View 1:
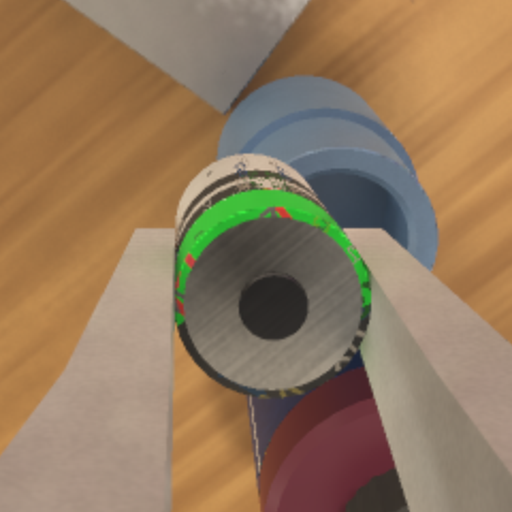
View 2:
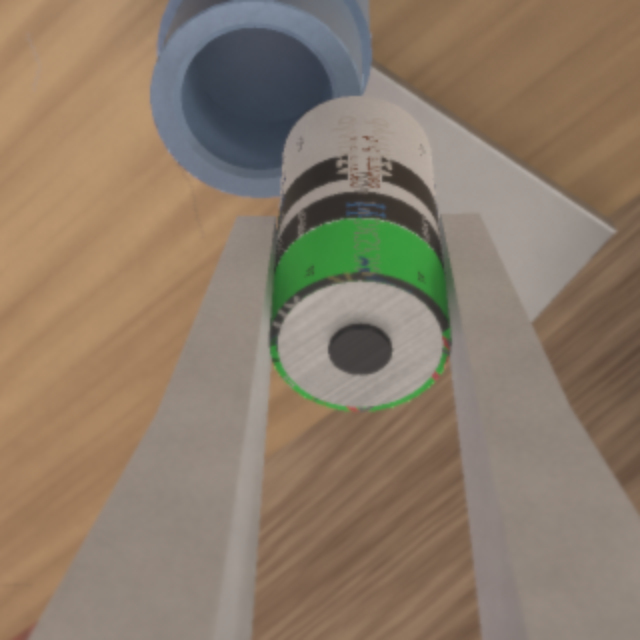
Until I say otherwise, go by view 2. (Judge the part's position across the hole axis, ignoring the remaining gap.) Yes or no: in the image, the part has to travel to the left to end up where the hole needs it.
Yes

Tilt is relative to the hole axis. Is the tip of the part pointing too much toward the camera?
Yes

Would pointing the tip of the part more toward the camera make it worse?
Yes

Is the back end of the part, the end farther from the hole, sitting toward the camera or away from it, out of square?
Away from it

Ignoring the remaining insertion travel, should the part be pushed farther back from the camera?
No.

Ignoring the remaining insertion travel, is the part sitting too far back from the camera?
Yes.
